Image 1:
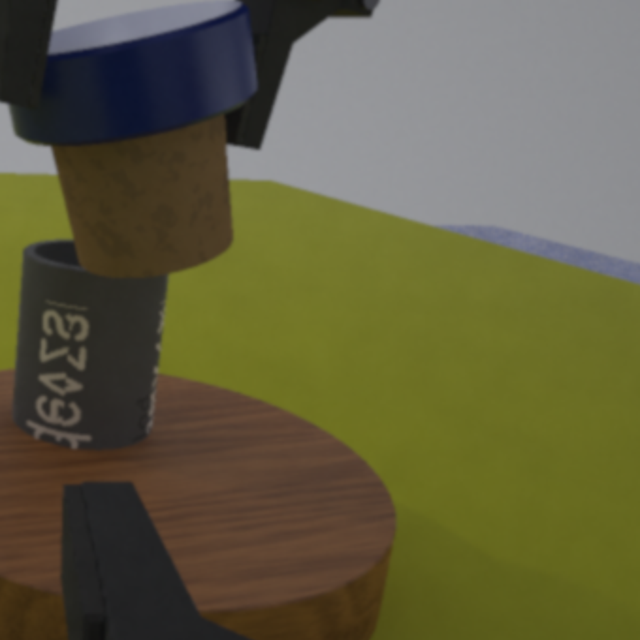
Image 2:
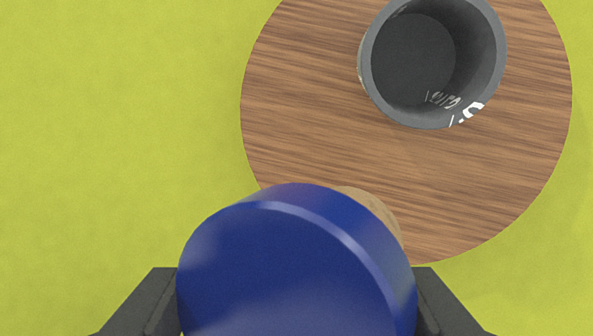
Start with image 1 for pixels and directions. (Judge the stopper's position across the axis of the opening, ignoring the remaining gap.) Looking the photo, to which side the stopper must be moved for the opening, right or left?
Left
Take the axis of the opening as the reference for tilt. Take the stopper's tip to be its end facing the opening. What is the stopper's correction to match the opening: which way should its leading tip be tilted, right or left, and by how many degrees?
Left, 14.4 degrees
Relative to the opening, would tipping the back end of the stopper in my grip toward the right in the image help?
Yes
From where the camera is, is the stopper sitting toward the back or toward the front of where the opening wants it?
front
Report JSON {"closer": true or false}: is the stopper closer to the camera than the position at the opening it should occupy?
{"closer": true}
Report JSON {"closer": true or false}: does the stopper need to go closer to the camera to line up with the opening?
{"closer": false}
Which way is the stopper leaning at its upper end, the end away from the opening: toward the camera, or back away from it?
Toward the camera
